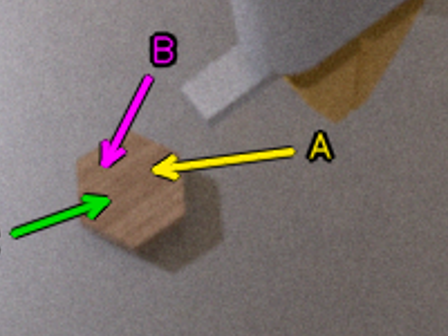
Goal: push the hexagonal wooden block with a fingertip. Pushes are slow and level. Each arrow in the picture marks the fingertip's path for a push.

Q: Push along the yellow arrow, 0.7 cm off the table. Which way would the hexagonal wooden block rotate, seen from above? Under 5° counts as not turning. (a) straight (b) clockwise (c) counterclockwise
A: c
